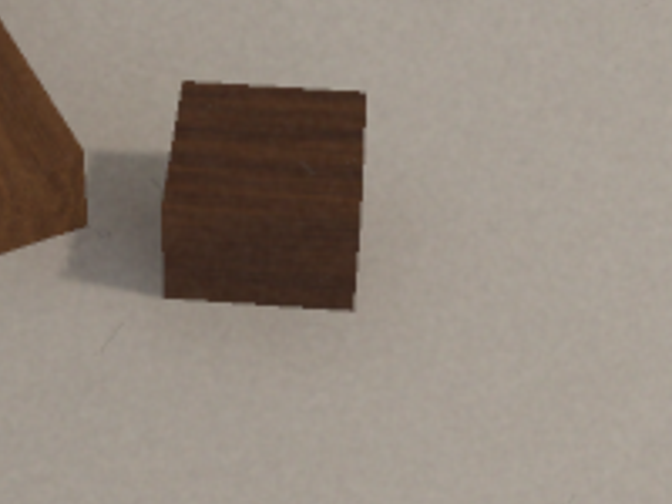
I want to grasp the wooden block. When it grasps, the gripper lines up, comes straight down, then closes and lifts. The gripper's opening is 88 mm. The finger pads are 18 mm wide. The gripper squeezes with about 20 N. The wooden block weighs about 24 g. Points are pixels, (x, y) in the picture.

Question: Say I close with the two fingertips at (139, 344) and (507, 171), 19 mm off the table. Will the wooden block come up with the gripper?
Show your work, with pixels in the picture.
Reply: Way in: clear.
The fingers overlap it by 7 mm from their tips.
They meet a corner or a slope.
That's too steep for friction to hold.
Answer: No.
